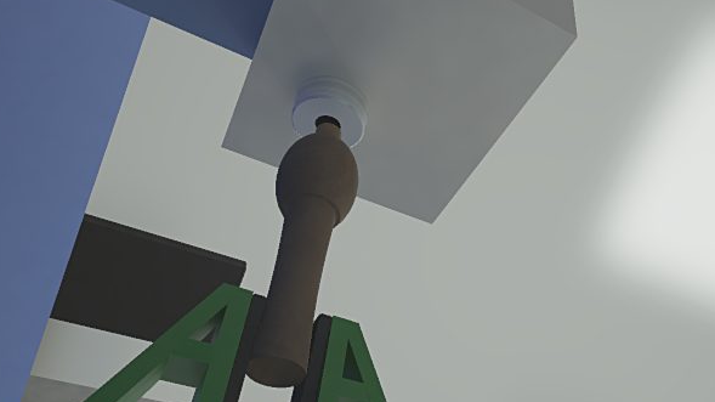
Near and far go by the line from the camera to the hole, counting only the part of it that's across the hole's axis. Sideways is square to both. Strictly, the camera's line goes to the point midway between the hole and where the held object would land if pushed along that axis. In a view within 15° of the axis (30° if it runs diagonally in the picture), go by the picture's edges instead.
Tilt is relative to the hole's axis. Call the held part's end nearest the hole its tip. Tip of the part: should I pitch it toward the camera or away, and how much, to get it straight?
Toward, 3°
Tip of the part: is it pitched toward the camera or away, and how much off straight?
Away, 3°
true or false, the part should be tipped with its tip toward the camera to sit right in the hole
true
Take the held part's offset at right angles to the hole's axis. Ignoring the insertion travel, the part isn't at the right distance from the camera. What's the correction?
Move it farther from the camera.
